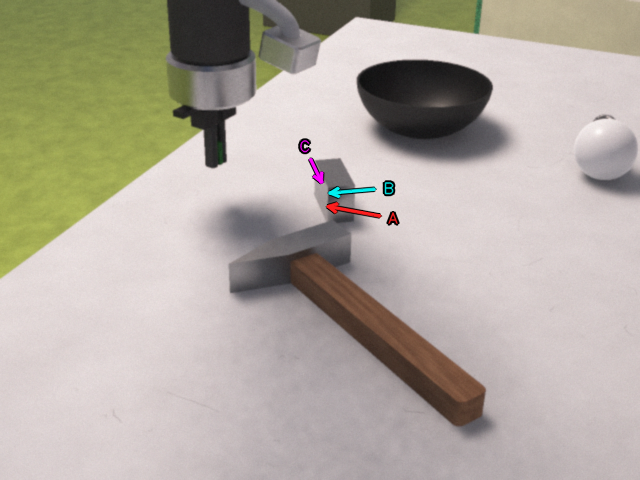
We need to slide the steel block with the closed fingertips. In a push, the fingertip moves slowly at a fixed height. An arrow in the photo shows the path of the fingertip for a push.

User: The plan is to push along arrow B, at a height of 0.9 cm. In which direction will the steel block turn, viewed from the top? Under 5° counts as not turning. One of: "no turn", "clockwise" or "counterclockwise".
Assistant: counterclockwise
